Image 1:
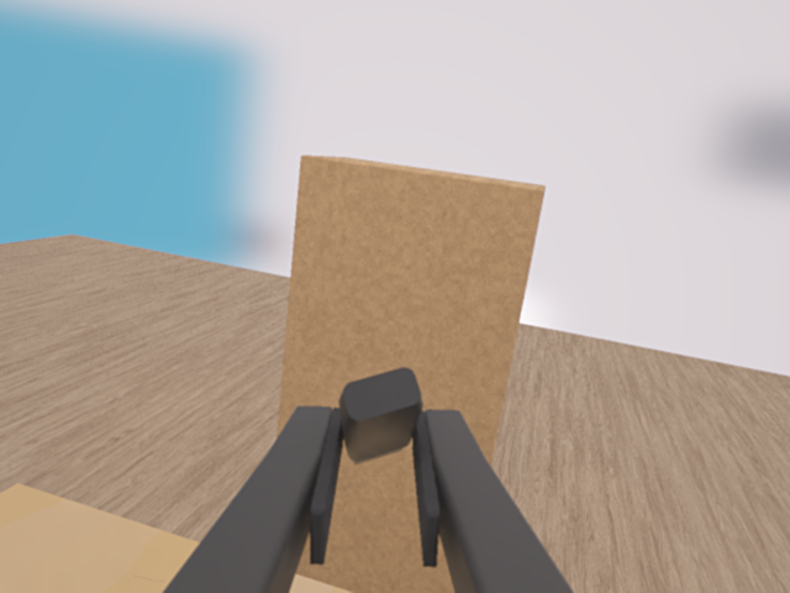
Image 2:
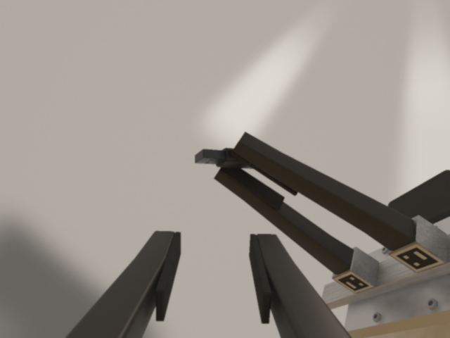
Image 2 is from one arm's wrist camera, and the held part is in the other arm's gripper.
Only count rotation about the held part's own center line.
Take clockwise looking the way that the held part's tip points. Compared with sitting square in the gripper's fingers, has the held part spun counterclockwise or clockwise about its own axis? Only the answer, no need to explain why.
Counterclockwise
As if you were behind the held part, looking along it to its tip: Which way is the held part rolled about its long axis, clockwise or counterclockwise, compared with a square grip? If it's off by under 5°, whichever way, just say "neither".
Counterclockwise
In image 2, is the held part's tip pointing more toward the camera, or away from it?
Toward
